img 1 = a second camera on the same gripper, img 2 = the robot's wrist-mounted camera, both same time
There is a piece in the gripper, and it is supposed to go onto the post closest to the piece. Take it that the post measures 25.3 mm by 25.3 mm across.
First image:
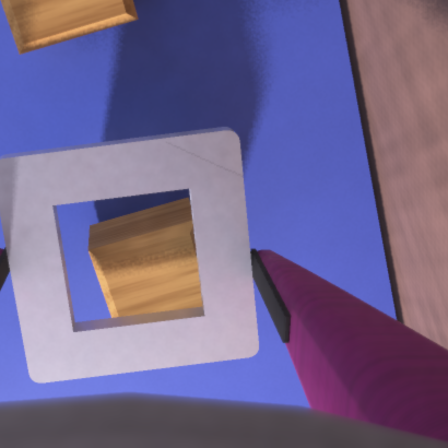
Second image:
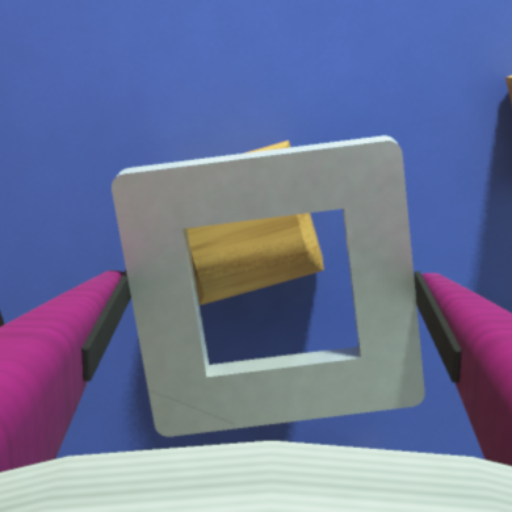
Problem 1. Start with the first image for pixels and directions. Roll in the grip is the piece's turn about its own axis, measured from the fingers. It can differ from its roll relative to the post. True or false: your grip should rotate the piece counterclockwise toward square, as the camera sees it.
False

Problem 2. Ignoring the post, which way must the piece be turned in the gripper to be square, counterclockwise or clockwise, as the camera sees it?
It must be turned clockwise in the gripper.

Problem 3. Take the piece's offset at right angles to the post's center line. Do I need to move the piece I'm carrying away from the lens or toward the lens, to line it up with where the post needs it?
I need to move it away from the lens.

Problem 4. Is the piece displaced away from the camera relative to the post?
No

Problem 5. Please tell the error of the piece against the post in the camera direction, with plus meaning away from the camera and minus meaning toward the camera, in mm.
-10.7 mm

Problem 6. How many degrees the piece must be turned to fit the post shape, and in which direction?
9.1° counterclockwise

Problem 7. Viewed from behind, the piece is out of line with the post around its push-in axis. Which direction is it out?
Clockwise

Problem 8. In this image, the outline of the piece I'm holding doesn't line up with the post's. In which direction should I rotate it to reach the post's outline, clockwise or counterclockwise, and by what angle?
Counterclockwise, 9.1°.

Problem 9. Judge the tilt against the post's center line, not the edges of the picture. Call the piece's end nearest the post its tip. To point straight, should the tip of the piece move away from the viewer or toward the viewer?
toward

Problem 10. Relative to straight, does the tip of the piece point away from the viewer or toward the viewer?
away

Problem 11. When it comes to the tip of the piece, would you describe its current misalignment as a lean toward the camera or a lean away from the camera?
Away

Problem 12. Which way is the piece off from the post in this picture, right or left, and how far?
Left, 5.2 mm

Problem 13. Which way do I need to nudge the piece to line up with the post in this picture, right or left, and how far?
Right, 5.2 mm

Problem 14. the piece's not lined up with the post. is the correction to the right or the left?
to the right
